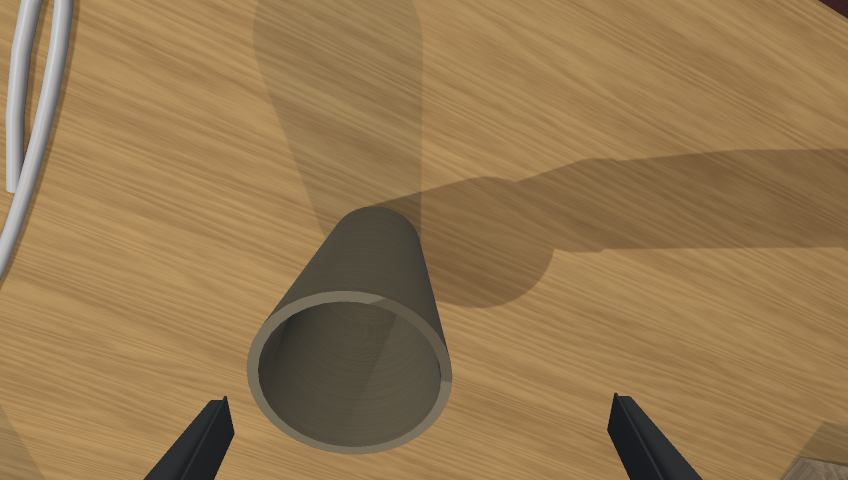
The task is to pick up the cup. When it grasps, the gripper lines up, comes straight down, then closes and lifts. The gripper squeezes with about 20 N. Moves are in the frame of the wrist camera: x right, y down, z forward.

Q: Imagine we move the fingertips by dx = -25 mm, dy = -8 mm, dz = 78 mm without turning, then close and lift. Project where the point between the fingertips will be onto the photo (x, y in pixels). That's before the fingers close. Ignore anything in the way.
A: (361, 324)

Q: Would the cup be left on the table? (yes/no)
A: no
